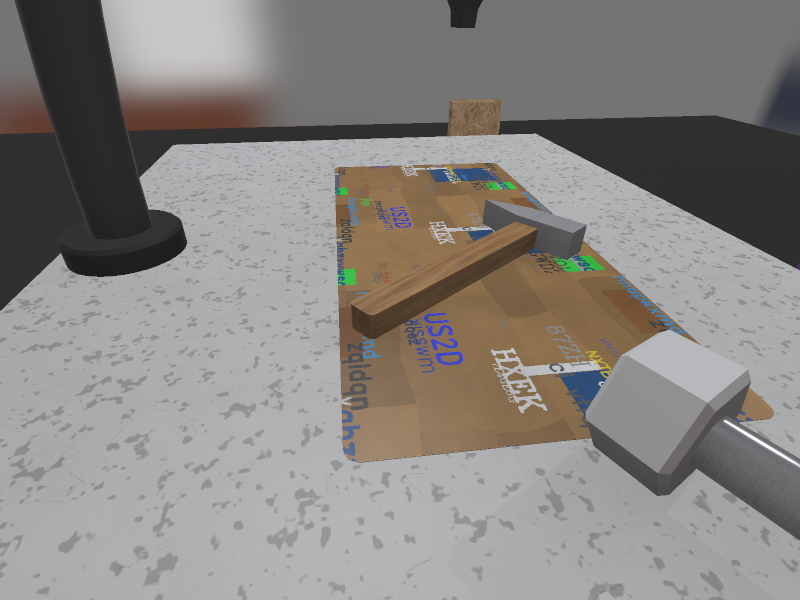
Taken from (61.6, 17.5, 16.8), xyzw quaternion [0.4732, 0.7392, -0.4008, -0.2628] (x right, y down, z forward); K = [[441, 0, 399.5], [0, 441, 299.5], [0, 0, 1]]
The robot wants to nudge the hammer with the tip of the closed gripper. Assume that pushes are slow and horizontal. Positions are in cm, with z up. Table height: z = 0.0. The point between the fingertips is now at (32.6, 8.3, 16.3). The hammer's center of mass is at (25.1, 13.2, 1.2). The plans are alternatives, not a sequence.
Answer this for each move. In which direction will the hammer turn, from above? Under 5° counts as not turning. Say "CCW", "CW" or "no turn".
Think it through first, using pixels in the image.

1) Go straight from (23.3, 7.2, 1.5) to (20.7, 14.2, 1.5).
Center of mass: (528, 233)
Path: (467, 211) to (548, 214)
Looking along the push, its line passes 3.8 cm left of the center of mass.
Pushing on the left turns it clockwise.
Answer: CW

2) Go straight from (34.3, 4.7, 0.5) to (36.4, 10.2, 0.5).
Center of mass: (528, 233)
Path: (393, 266) to (451, 295)
Looking along the push, its line passes 11.7 cm right of the center of mass.
Pushing on the right turns it counterclockwise.
Answer: CCW
